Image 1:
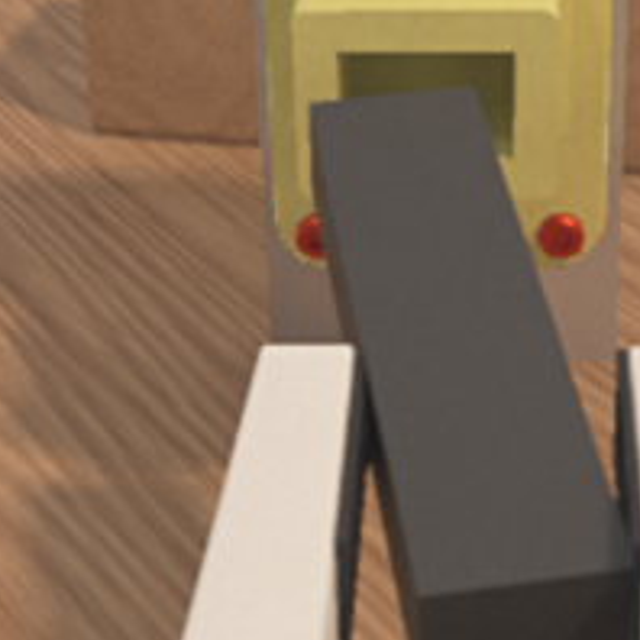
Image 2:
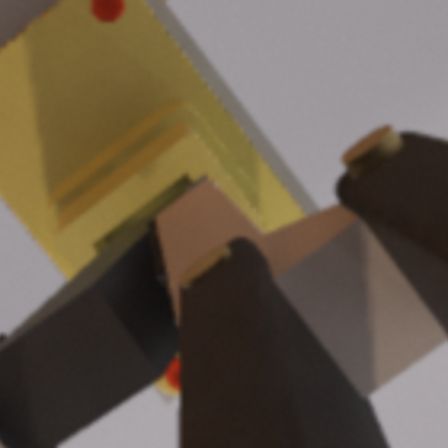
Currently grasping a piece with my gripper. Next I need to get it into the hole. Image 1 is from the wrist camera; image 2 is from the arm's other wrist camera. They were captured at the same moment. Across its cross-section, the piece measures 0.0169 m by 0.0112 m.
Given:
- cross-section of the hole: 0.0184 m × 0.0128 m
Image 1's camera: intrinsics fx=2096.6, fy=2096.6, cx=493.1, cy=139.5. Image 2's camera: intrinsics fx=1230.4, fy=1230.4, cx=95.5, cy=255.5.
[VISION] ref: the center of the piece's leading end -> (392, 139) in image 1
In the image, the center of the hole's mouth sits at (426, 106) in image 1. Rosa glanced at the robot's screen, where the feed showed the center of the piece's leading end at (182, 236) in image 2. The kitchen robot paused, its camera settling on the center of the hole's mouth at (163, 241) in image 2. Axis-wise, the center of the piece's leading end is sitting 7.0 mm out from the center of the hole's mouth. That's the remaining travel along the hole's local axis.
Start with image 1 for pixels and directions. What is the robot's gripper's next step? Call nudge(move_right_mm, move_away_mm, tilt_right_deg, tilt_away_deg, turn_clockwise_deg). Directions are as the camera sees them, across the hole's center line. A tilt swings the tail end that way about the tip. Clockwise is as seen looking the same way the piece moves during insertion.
nudge(3.3, -0.7, -12, -8, 0)
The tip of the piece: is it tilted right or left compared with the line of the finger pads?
Left
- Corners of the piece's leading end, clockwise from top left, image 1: (307, 102), (474, 86), (472, 176), (311, 192)
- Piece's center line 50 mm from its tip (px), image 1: (487, 486)
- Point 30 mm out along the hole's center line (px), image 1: (418, 248)
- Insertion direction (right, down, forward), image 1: [0.00, -0.45, 0.89]
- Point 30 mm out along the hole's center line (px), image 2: (175, 292)
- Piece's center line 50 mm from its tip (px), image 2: (100, 331)
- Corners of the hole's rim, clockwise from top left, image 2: (90, 245), (186, 172), (236, 237), (141, 308)
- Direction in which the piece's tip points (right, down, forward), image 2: [0.25, -0.22, 0.94]
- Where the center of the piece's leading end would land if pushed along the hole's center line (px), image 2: (179, 226)
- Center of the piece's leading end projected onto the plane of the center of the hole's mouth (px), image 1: (394, 110)
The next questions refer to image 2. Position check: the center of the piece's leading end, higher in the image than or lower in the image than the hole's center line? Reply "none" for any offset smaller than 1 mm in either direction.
Higher
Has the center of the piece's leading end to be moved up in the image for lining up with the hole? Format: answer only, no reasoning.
No
